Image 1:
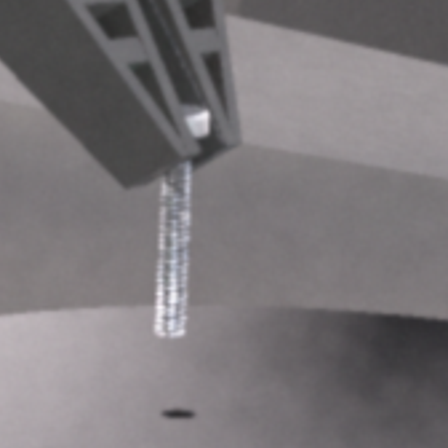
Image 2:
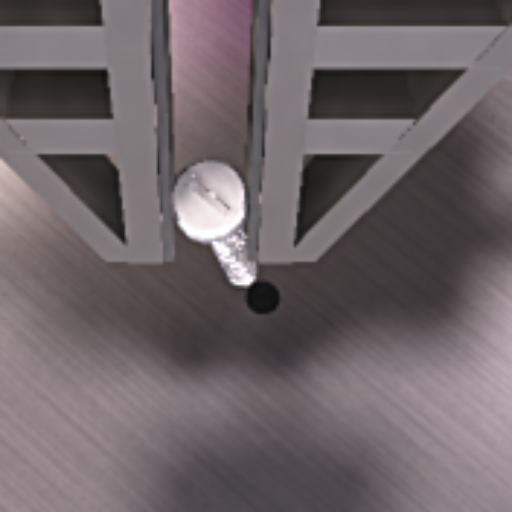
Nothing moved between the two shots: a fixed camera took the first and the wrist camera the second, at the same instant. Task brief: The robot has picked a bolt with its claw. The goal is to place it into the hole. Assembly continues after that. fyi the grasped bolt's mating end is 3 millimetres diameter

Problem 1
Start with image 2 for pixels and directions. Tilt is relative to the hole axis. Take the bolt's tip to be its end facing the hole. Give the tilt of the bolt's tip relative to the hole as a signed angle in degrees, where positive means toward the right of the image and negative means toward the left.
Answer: +4°
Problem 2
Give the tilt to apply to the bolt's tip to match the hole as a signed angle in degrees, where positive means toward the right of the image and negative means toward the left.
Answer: -4°
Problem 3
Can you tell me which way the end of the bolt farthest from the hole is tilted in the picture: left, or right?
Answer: Left
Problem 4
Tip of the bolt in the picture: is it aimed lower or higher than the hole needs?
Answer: higher
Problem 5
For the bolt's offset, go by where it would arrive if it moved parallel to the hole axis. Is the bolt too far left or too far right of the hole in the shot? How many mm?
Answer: Left, 2.0 mm
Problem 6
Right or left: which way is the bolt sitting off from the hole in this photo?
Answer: left
